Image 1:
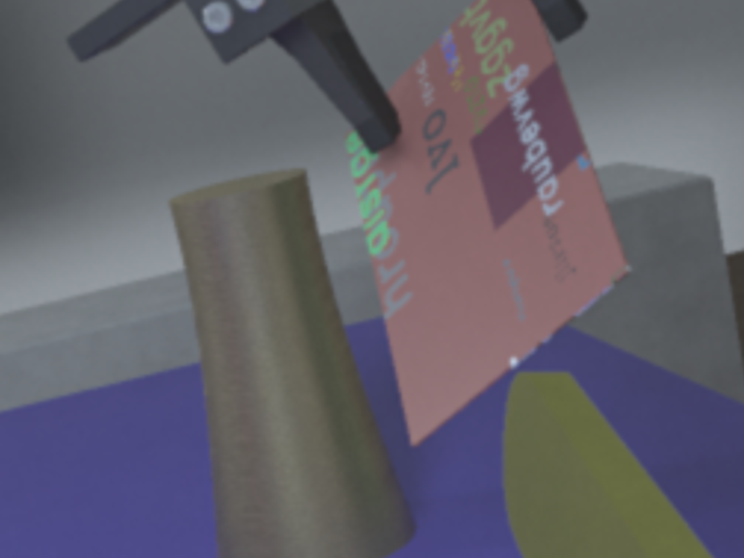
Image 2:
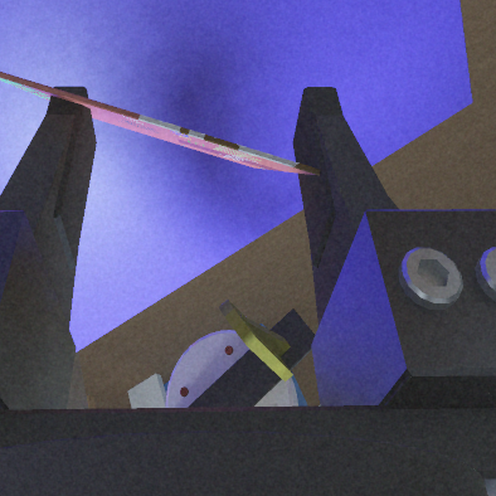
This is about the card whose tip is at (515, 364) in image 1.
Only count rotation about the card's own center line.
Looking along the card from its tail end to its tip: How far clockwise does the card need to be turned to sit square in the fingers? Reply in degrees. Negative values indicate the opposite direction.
-17
